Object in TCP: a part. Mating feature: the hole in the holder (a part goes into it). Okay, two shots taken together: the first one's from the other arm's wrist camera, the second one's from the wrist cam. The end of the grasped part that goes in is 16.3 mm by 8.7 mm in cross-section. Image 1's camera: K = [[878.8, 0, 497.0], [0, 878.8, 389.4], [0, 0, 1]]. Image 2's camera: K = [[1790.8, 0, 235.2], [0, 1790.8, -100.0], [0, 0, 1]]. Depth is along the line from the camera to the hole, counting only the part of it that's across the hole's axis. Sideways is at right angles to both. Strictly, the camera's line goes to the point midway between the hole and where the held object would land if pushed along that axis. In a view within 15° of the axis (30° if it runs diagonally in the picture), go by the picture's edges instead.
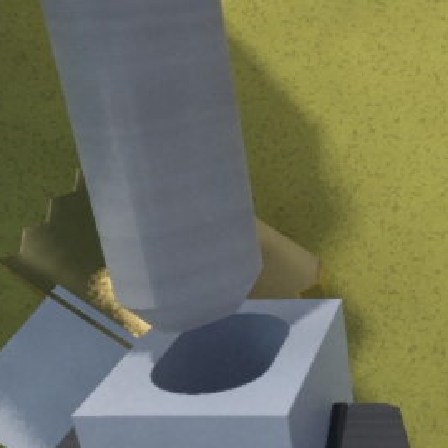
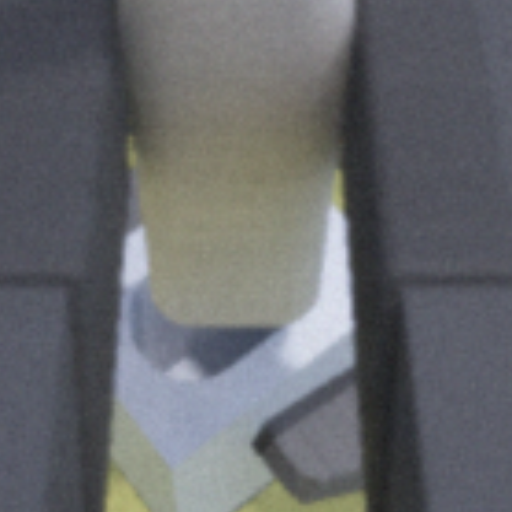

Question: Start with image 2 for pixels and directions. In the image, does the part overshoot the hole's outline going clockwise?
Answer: Yes.

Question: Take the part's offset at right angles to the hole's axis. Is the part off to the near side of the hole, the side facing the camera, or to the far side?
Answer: near

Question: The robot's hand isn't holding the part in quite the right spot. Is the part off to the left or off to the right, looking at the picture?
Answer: It's off to the right.

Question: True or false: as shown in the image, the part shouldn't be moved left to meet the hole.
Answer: False
